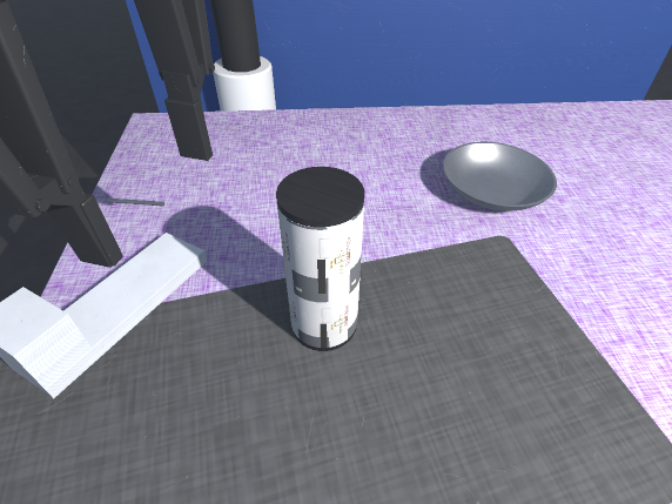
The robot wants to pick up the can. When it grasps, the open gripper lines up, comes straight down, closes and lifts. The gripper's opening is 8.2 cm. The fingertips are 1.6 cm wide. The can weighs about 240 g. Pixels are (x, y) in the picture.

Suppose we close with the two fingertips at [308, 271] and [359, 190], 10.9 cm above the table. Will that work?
Yes.
